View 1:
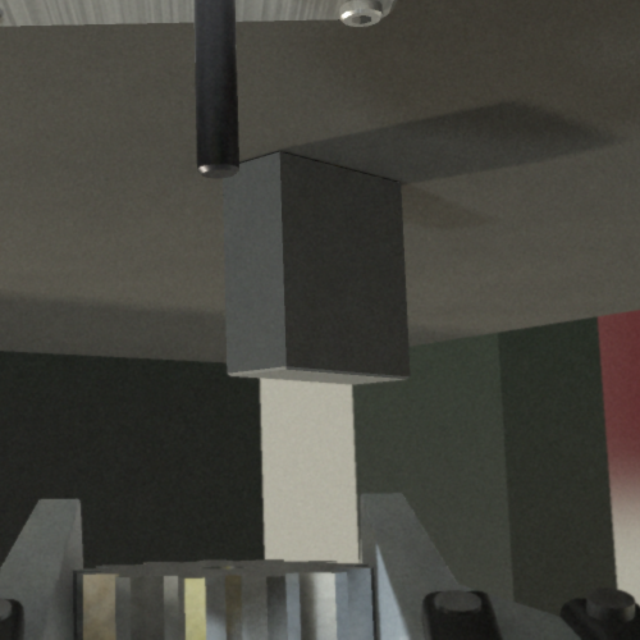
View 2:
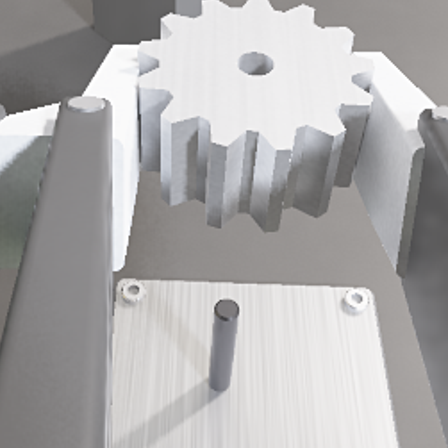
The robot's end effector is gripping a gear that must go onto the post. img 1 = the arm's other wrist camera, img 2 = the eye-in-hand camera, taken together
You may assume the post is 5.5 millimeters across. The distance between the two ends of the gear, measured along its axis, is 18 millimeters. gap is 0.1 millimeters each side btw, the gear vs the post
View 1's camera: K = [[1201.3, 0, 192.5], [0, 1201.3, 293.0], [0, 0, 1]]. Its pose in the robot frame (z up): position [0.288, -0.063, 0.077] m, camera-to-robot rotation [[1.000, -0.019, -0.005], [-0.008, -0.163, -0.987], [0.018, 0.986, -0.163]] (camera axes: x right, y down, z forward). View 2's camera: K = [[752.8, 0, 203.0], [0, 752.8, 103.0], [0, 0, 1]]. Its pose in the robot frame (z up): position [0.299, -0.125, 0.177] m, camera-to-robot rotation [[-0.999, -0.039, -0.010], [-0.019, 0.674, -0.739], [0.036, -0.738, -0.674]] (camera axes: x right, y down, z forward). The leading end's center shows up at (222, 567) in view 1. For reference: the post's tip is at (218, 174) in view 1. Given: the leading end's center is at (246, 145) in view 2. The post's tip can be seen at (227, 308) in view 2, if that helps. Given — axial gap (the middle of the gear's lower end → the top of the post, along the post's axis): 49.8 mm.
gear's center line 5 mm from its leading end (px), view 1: (223, 609)
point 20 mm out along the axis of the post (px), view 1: (221, 327)
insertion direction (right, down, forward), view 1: [-0.02, -0.99, 0.16]
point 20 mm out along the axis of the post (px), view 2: (232, 251)
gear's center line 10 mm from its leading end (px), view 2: (251, 102)
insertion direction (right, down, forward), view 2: [-0.04, 0.74, 0.67]
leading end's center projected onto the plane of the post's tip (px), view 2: (229, 308)
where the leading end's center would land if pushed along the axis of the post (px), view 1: (214, 174)

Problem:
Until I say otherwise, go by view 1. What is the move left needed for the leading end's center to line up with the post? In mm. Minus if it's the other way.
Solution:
-0.5

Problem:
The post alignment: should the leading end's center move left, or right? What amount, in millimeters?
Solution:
0.5 mm right

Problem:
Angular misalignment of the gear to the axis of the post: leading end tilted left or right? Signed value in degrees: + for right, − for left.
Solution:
0
